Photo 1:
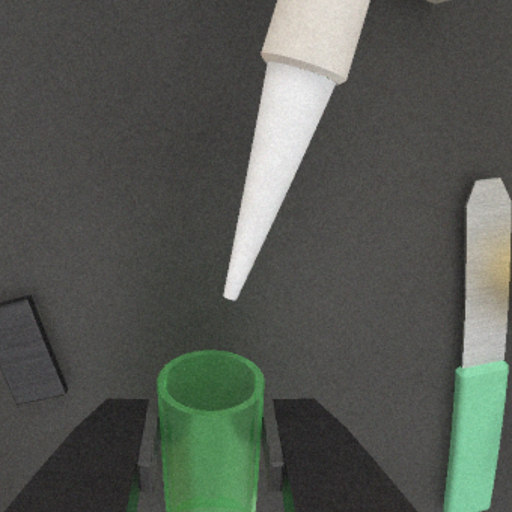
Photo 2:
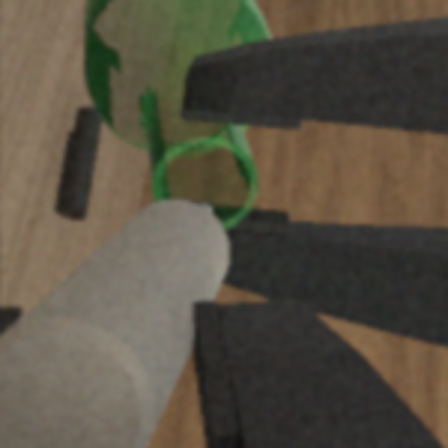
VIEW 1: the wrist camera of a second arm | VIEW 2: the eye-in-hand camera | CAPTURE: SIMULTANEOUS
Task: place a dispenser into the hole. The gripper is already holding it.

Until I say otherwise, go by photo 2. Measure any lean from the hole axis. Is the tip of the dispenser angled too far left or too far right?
Too far right

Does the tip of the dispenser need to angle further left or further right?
Further left

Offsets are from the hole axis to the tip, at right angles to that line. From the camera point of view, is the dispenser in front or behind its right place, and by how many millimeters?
In front, 3.6 mm

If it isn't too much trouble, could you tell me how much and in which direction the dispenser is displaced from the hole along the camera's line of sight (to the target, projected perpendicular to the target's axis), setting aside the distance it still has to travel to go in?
3.6 mm toward the camera

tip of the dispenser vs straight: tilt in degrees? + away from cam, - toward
+20°

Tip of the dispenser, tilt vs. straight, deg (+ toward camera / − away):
-20°
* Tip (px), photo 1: (229, 297)
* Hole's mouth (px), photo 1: (210, 380)
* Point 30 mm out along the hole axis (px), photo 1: (210, 230)
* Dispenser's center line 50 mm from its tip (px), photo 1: (320, 13)
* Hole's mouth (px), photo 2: (205, 186)
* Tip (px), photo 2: (205, 210)
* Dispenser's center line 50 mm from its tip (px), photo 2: (165, 265)
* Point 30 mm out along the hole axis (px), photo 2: (222, 265)
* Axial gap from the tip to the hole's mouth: 16.7 mm
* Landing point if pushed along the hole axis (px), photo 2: (196, 169)
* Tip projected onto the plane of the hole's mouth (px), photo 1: (228, 374)
